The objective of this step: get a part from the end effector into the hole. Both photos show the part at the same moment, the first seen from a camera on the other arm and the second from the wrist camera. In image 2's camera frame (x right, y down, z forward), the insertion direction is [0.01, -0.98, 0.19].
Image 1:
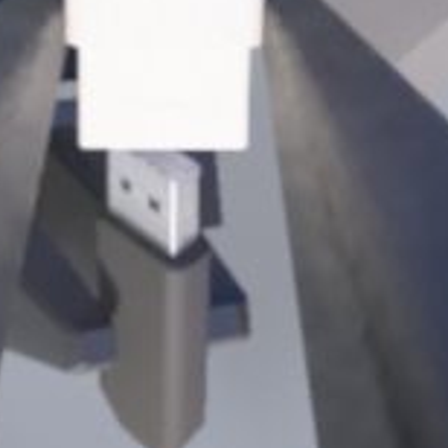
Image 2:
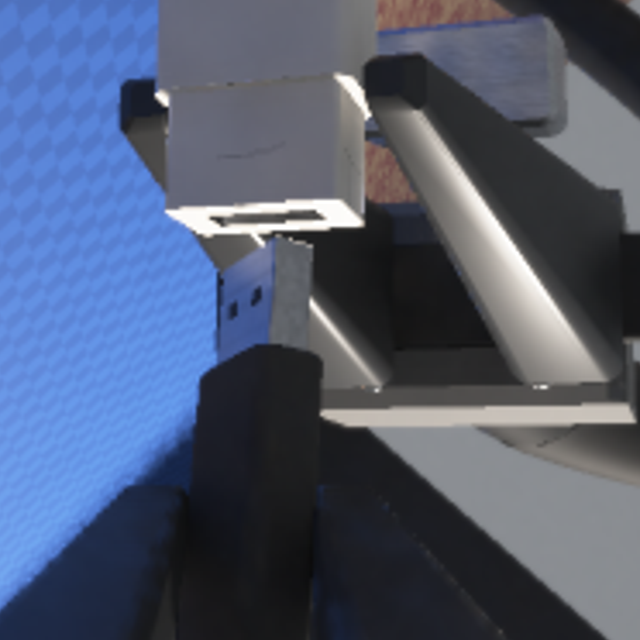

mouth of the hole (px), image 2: (266, 218)
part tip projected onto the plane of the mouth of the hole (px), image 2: (268, 208)
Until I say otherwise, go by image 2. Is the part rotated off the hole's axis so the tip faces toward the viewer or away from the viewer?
away
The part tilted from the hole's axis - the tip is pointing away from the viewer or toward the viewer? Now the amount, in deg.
10° away
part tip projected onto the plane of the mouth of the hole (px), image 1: (153, 109)
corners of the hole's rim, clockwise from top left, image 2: (204, 216), (315, 209), (327, 220), (220, 226)
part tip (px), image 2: (267, 257)
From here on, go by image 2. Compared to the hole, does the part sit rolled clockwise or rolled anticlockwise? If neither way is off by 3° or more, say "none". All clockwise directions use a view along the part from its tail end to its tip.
anticlockwise
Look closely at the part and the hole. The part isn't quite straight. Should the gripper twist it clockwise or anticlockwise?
clockwise
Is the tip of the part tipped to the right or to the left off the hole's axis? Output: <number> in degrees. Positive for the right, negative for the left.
3
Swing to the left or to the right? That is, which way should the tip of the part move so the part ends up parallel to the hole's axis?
left
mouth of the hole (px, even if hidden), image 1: (164, 124)
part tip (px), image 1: (153, 149)
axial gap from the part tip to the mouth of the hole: 5.3 mm
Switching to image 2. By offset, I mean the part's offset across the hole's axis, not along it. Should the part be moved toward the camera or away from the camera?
away from the camera
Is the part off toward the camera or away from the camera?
toward the camera
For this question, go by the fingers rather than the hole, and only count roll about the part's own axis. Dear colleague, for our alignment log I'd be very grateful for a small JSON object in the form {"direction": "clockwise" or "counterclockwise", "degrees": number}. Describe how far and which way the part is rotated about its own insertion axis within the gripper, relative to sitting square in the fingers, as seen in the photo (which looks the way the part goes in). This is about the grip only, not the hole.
{"direction": "clockwise", "degrees": 28}
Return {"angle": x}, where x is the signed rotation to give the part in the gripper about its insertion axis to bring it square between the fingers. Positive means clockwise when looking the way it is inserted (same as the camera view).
{"angle": -28}
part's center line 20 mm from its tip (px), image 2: (254, 442)
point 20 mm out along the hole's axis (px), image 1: (163, 273)
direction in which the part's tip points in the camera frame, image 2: [0.06, -0.93, 0.35]
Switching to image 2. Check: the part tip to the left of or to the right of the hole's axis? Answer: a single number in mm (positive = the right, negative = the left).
0.2
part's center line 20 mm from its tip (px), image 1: (152, 274)
